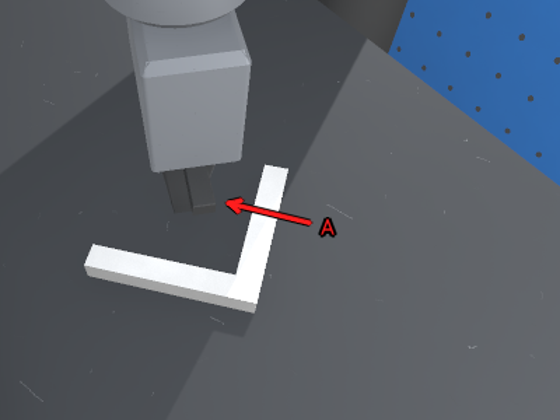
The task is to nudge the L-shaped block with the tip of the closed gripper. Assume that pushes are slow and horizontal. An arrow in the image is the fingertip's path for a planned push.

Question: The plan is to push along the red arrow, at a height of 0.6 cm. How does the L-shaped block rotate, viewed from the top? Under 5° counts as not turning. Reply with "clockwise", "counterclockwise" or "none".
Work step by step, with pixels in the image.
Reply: The push goes from [309, 222] to [228, 203].
In the image, it goes mostly left.
The center of mass is at [214, 253].
The push's line passes above the center of mass.
Pushing left, above the center of mass, turns it counterclockwise.
Answer: counterclockwise
